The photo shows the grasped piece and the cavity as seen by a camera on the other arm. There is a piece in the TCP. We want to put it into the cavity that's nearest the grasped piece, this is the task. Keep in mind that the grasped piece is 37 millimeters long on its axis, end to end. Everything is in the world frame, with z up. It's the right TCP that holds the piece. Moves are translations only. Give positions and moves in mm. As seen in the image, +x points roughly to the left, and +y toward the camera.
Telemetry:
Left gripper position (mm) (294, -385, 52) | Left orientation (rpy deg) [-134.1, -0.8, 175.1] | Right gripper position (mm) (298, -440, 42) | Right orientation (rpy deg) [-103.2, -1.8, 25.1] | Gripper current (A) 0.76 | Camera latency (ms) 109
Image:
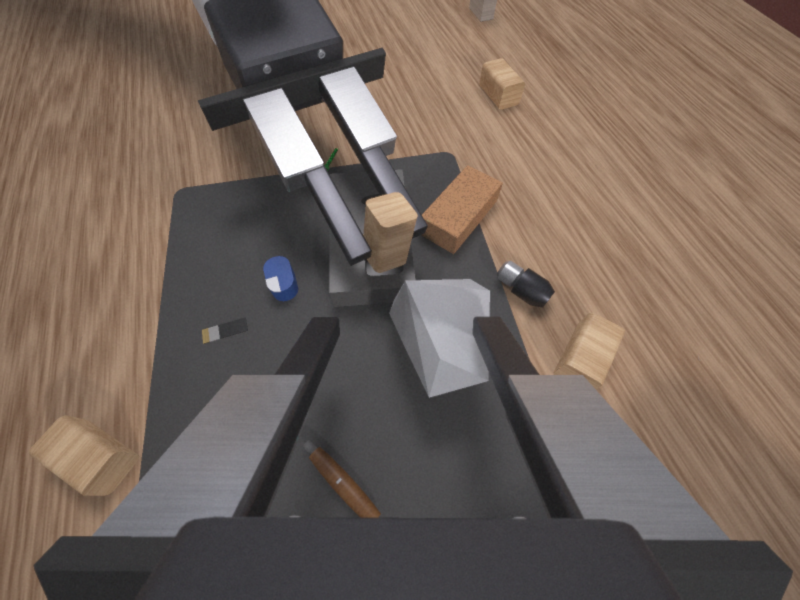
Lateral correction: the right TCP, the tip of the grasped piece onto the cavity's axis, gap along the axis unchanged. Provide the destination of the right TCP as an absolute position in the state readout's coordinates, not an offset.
(298, -445, 42)
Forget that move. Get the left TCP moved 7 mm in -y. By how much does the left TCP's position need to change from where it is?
(0, -7, 0)
